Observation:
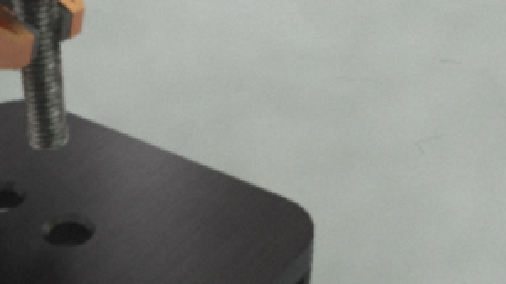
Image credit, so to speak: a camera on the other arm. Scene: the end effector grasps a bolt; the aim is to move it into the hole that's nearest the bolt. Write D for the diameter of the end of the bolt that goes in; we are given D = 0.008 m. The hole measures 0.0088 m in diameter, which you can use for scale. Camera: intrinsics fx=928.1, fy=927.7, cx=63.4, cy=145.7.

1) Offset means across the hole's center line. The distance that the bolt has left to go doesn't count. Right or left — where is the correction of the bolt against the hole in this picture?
Right
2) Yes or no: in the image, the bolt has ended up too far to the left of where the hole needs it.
Yes
